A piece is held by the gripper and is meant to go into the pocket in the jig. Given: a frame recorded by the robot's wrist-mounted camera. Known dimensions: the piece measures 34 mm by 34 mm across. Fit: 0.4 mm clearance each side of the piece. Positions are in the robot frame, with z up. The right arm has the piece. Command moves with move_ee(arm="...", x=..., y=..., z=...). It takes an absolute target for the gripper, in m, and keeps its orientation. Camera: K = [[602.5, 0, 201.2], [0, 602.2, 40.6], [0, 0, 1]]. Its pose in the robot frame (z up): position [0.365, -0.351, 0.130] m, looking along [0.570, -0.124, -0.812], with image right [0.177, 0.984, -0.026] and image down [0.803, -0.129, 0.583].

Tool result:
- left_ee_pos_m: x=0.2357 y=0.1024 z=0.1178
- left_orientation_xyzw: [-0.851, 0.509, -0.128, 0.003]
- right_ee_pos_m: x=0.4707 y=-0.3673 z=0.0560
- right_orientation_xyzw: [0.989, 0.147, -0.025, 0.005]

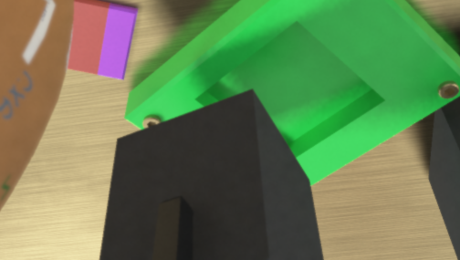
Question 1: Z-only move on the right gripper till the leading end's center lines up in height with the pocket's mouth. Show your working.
Now at x=0.4707 y=-0.3673 z=0.0560
Move by x=0.0000 y=0.0000 z=-0.0187
x: 0.4707 + 0.0000 = 0.4707
y: -0.3673 + 0.0000 = -0.3673
z: 0.0560 - 0.0187 = 0.0373
Final answer: move_ee(arm="right", x=0.4707, y=-0.3673, z=0.0373)
